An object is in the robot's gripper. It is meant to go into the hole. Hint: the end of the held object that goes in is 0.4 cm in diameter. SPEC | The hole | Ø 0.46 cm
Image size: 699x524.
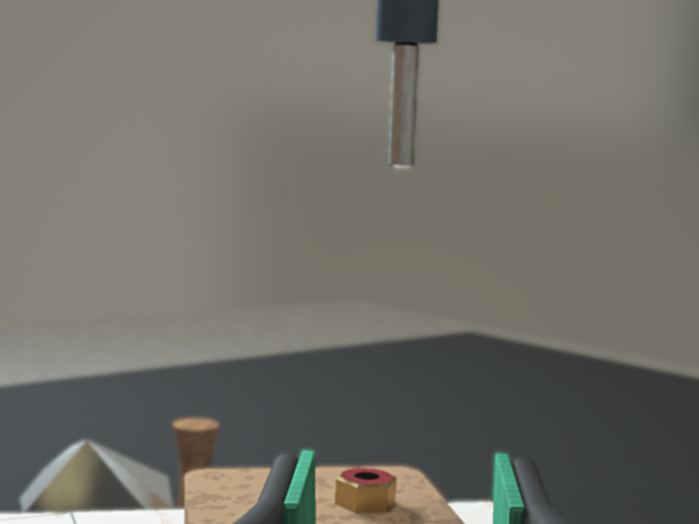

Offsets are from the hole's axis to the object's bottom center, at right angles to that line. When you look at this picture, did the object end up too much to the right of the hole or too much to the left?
right
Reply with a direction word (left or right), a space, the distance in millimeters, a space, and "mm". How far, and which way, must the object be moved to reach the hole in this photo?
left 2.3 mm
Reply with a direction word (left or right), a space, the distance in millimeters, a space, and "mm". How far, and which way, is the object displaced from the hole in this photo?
right 2.3 mm
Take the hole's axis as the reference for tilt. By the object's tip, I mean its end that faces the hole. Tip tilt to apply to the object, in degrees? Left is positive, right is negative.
+2°
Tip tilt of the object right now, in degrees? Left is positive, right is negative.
-2°
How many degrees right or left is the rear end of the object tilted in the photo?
2° left.
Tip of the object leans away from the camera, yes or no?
Yes
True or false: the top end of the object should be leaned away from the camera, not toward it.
True
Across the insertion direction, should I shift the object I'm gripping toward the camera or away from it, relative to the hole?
I should shift it away from the camera.
